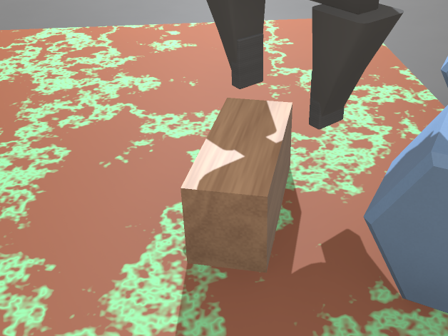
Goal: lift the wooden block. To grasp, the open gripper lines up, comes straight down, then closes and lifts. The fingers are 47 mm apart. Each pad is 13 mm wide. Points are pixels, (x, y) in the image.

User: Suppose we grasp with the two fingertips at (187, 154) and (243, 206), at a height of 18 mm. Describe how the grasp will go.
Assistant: A finger hits the wooden block on the way in.
